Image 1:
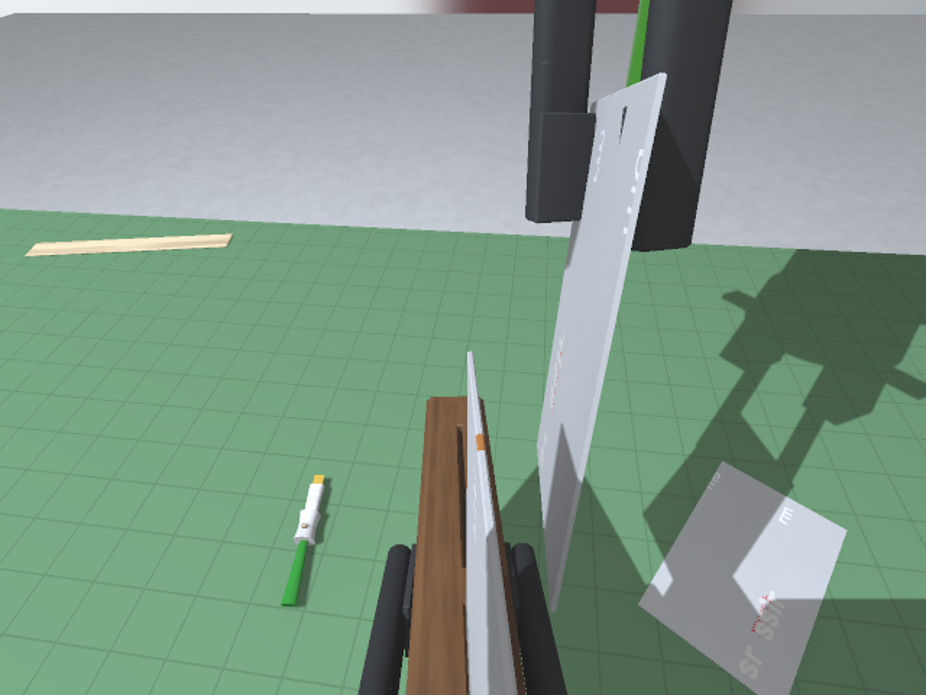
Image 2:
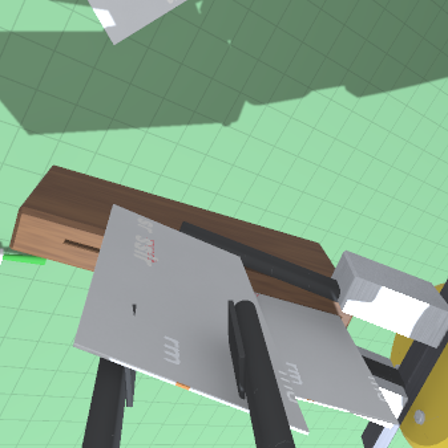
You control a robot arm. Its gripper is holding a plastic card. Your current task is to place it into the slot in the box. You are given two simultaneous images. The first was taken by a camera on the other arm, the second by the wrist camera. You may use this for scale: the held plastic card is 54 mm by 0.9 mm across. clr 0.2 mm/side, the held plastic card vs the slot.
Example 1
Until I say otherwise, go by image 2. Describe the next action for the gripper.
Swing the plastic card's rear end 4° away from the viewer, pivoting on its tip. Twist it 7° anticlockwise, as seen from its rear end. Move the plastic card 17.5 mm to the left and 14.5 mm away from the viewer. Then push it straight in.

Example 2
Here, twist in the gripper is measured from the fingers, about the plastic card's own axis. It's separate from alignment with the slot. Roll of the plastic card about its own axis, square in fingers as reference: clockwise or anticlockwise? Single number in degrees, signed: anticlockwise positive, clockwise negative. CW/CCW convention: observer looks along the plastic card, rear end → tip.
-27
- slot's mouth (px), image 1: (462, 481)
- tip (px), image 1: (544, 511)
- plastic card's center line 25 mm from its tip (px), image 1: (560, 416)
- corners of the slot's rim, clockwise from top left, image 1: (457, 426), (462, 426), (470, 562), (463, 562)
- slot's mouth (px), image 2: (130, 259)
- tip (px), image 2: (177, 231)
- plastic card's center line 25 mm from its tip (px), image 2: (180, 260)
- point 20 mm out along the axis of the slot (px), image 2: (125, 288)
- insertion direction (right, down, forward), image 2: [-0.01, -0.24, 0.97]
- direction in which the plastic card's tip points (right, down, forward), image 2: [-0.04, -0.17, 0.98]
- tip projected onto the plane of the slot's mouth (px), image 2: (177, 229)
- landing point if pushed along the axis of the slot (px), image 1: (543, 517)

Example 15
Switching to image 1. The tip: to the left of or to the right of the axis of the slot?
right

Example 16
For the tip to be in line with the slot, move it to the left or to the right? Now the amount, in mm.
19.7 mm left
